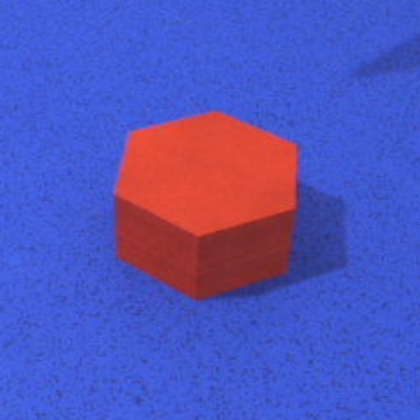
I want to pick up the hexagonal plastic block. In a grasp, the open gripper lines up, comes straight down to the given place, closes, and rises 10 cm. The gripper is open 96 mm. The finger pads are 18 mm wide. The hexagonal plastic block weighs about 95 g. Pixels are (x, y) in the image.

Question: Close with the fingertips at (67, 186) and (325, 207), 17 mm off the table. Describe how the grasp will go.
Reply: It's held firmly, and lifts cleanly.
